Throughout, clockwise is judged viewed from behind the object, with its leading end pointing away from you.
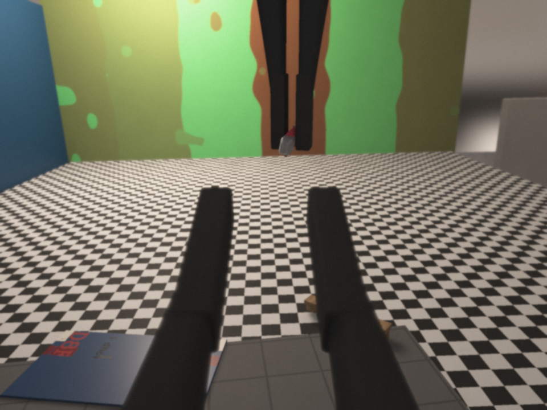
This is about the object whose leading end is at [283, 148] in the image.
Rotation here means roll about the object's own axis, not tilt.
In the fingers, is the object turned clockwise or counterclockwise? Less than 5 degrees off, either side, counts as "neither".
Counterclockwise
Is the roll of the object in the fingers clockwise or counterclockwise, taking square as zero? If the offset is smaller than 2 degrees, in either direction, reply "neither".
Counterclockwise
